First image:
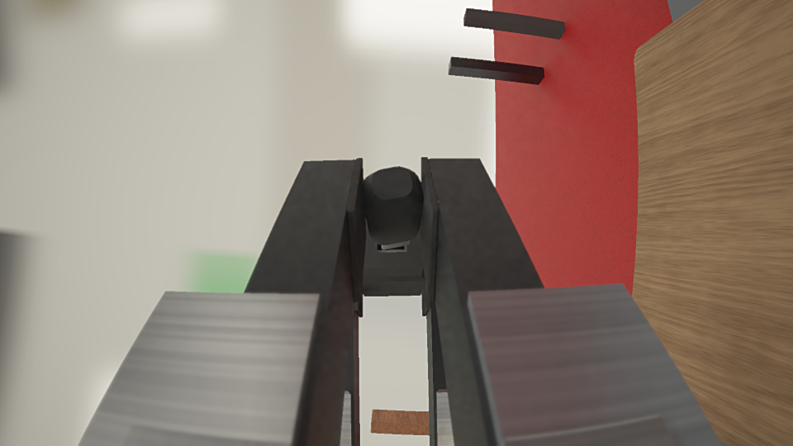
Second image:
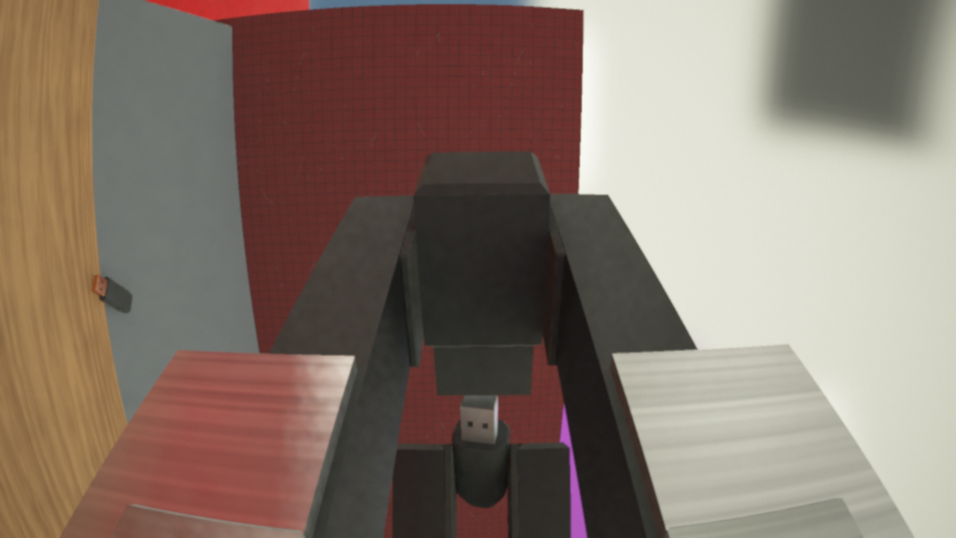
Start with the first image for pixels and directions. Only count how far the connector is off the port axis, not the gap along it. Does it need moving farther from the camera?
Yes.

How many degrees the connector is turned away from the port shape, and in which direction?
11° counterclockwise

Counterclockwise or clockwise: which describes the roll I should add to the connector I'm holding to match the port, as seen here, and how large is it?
Clockwise, 11°.

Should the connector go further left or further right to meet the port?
left

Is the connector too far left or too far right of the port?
right

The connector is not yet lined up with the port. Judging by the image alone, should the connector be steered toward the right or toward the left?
Toward the left
